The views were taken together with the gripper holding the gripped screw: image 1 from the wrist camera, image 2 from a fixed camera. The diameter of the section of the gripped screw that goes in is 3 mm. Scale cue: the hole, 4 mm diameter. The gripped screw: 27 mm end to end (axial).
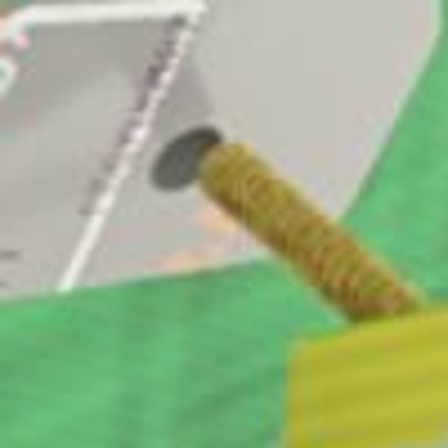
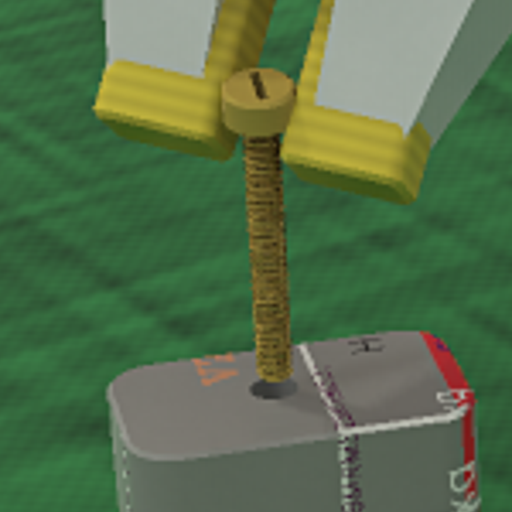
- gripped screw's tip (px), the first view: (221, 167)
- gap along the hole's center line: 2.0 mm
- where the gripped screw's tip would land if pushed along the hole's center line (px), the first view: (199, 137)
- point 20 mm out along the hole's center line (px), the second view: (257, 161)
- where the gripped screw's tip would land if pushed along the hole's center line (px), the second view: (276, 395)
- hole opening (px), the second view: (274, 388)
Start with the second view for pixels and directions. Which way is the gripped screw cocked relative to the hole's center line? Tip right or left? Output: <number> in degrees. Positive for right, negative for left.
-1
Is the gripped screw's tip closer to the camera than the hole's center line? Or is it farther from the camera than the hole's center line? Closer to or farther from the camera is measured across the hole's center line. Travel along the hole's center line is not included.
closer
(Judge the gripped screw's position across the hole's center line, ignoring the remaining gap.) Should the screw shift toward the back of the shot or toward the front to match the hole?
Toward the back
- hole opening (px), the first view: (187, 159)
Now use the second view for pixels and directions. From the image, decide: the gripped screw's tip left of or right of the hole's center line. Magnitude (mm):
right, 0.1 mm
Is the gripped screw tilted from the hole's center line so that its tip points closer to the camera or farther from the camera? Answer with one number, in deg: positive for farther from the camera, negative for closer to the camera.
11
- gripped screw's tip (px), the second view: (275, 372)
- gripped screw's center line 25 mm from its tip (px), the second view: (260, 112)
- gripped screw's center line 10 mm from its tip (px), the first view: (357, 285)
